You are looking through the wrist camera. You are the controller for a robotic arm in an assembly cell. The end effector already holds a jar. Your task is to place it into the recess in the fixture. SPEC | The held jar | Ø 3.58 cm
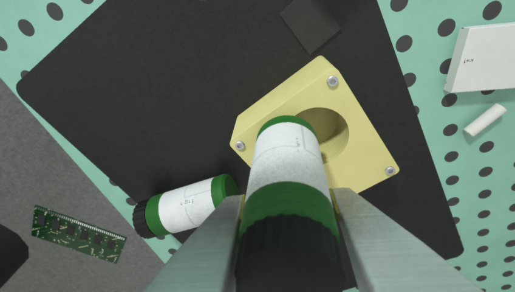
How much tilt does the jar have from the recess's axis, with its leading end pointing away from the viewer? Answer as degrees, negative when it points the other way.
-1
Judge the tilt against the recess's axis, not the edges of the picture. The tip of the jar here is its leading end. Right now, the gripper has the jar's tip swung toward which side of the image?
Right
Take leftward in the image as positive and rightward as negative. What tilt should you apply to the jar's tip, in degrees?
3°
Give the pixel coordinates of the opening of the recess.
(315, 138)
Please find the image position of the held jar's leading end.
(286, 141)
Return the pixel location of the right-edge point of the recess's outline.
(348, 130)
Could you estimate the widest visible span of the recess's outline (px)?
67 px
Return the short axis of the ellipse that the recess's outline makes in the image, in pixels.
57 px
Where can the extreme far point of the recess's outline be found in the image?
(321, 164)
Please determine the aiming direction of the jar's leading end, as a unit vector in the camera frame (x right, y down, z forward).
[0.09, -0.52, 0.85]
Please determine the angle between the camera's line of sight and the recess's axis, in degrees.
29°
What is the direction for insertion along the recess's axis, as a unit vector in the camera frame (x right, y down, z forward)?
[0.04, -0.49, 0.87]
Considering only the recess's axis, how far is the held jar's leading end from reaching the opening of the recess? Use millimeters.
4.2 mm
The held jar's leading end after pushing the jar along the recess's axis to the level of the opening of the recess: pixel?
(285, 137)
